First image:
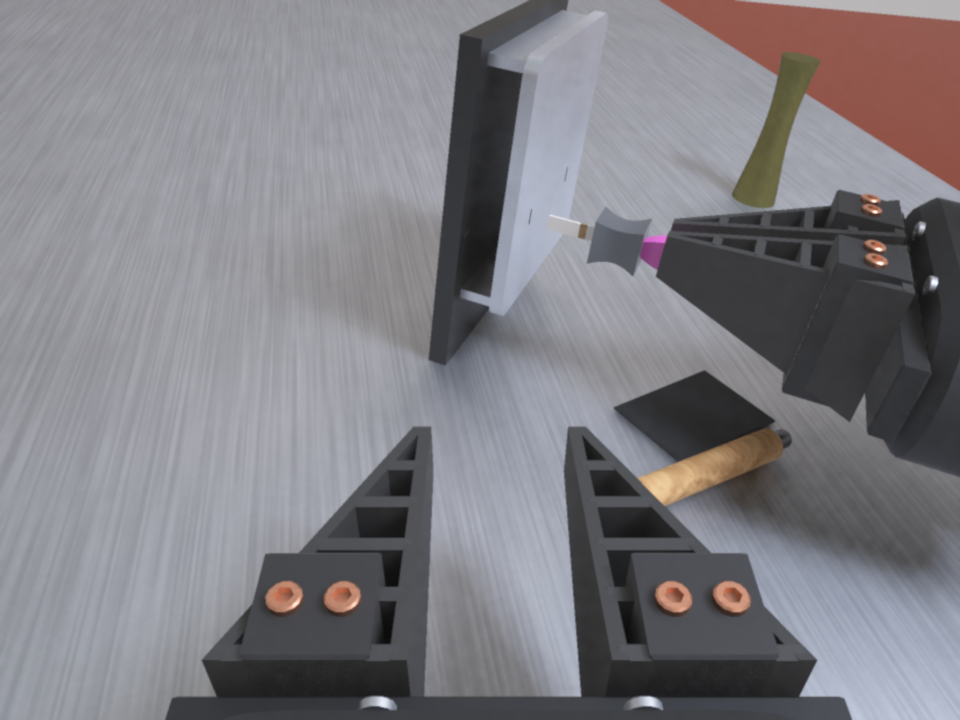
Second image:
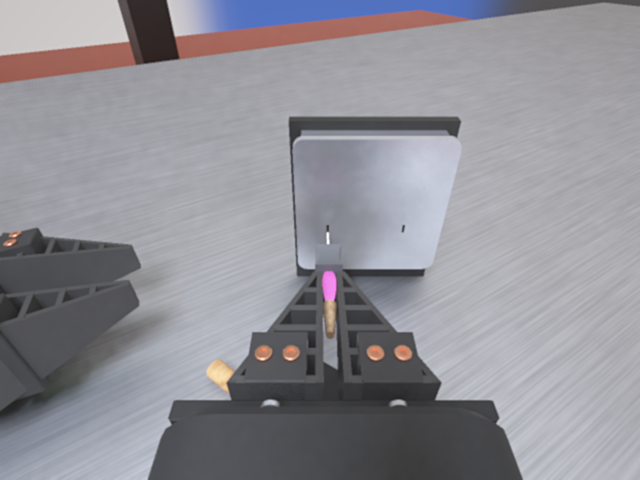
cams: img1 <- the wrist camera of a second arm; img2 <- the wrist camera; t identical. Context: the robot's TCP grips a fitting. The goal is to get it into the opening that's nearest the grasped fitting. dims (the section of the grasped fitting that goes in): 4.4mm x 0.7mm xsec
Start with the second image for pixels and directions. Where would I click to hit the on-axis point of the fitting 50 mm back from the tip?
(329, 314)
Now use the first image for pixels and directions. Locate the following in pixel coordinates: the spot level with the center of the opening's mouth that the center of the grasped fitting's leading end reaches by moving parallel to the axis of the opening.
(530, 217)
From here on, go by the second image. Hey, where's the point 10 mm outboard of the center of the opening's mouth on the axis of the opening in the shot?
(327, 241)
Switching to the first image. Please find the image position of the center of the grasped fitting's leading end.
(548, 221)
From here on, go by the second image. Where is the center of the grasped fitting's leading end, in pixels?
(327, 235)
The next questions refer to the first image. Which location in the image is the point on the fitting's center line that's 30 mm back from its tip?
(649, 249)
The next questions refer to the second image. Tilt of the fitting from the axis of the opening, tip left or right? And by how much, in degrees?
0°
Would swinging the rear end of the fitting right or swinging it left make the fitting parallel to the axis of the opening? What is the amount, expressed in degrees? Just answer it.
0°
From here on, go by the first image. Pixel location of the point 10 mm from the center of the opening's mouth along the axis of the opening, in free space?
(562, 225)
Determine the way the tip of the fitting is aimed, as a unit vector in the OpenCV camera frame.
[-0.93, -0.30, 0.23]
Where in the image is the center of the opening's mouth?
(530, 217)
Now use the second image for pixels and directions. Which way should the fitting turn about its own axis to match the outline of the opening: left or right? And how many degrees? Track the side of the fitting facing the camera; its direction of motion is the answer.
0°
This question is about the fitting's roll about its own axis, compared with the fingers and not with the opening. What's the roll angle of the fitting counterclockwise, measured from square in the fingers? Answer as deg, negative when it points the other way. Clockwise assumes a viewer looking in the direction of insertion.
0
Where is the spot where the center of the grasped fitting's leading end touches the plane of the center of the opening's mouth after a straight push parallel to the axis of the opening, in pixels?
(327, 228)
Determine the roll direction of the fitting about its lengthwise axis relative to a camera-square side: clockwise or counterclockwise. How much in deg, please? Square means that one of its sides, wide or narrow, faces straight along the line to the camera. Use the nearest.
Can't tell exactly from this view: probably between 14° clockwise and 20° counterclockwise. I'd look again from closer, or from another side.
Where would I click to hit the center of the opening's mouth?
(327, 228)
